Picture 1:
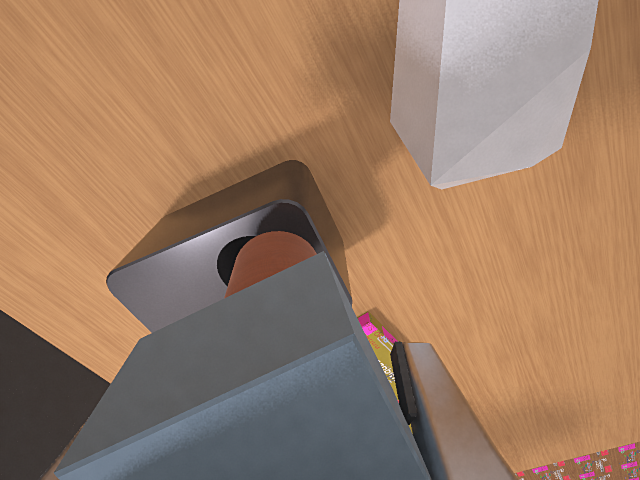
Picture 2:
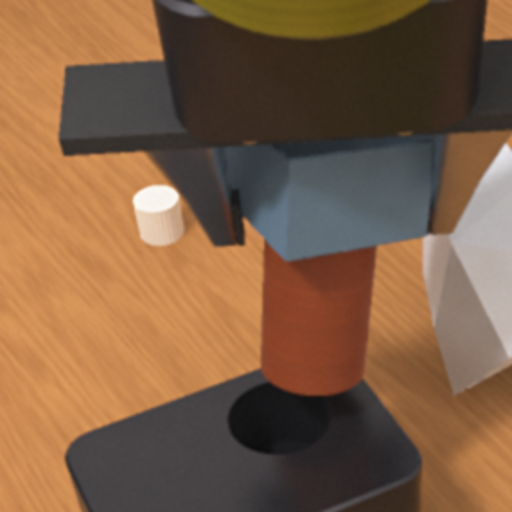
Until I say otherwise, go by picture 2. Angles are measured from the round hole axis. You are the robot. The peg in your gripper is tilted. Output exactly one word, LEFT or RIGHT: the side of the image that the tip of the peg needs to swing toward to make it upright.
RIGHT
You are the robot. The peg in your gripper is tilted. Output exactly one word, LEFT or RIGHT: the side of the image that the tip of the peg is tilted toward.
LEFT
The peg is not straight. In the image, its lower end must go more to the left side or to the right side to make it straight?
right
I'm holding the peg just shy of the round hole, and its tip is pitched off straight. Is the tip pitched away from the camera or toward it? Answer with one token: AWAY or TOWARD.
TOWARD
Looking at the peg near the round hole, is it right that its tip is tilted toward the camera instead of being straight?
Yes
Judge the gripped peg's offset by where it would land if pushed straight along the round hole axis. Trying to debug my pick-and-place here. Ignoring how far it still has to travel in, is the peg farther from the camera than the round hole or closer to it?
Farther
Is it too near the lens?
No
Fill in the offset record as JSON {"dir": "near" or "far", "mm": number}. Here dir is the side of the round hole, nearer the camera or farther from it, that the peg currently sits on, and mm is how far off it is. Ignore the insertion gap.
{"dir": "far", "mm": 7}
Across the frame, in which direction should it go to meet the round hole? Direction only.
left
